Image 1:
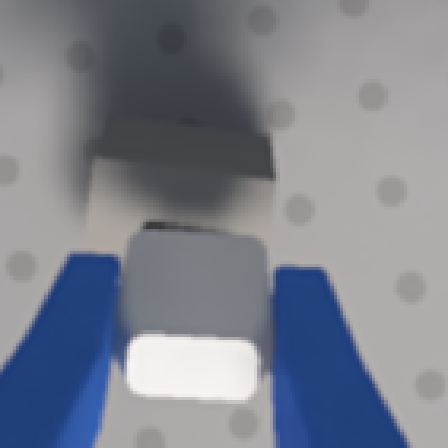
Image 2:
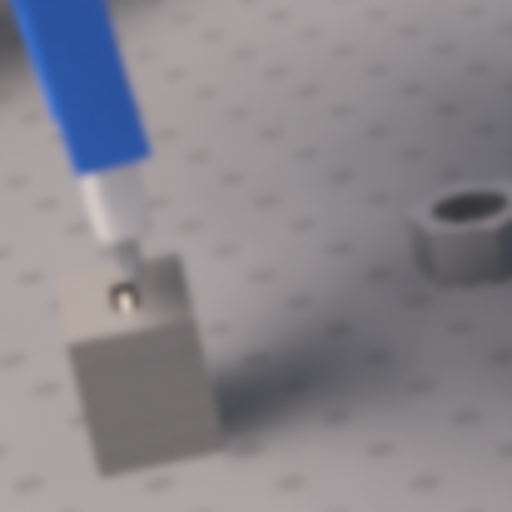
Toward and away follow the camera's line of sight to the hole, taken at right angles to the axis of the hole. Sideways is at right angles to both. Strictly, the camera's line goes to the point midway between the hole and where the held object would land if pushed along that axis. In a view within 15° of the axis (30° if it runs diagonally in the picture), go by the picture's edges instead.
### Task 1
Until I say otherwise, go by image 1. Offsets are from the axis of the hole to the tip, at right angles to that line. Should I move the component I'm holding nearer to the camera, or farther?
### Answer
I should move it farther.

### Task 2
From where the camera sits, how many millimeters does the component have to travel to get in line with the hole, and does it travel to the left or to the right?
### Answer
2.3 mm, to the left

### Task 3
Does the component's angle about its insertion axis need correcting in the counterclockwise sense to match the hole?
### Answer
No.

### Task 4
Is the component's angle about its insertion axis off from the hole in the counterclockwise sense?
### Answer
Yes.

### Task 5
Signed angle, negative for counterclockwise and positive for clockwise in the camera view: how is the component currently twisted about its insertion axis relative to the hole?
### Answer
-4°
